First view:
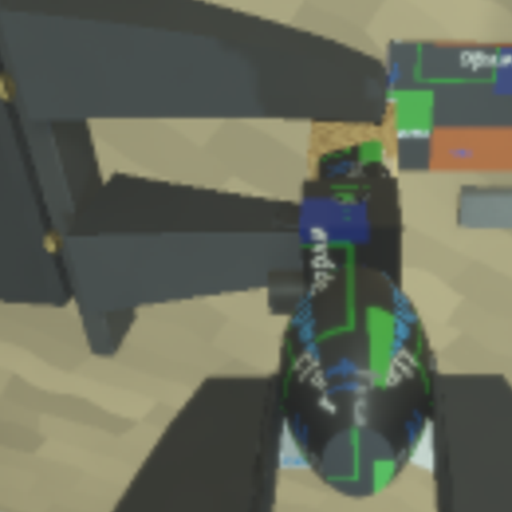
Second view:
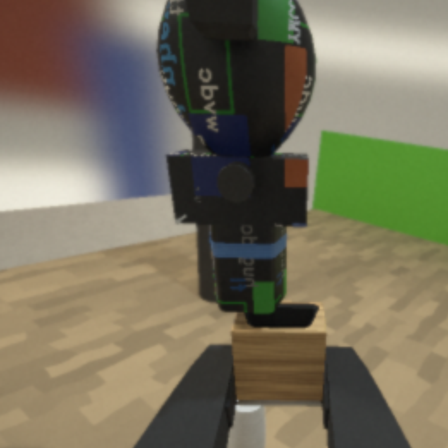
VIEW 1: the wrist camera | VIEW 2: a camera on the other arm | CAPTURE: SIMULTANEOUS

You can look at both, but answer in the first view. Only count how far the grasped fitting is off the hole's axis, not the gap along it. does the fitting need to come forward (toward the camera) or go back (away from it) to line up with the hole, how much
back, 8 mm
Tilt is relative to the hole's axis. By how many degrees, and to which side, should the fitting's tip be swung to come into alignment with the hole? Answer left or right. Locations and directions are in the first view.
2 degrees, right
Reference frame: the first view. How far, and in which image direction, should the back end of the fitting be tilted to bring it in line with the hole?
2° to the left
